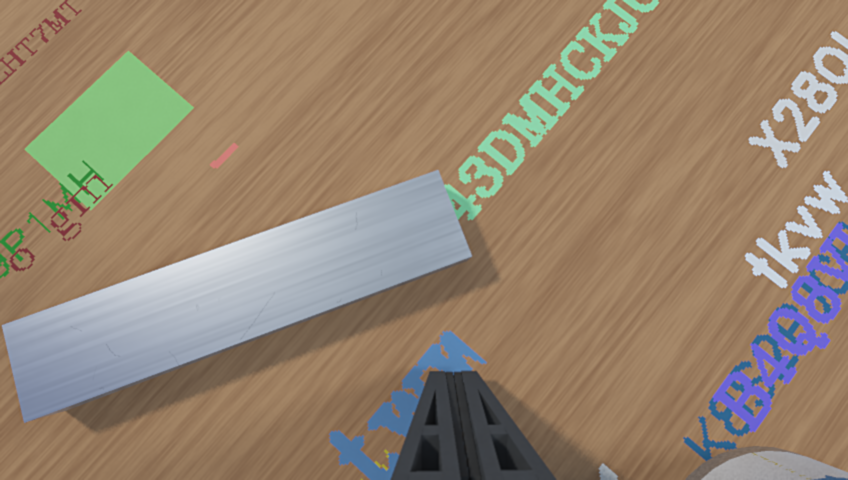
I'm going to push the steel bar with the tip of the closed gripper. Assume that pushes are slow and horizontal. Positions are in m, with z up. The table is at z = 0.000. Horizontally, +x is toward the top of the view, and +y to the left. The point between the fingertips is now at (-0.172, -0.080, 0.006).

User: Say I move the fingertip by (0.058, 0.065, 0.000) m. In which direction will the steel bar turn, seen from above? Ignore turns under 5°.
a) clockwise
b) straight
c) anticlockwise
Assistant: c

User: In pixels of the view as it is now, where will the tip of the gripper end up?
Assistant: (240, 201)
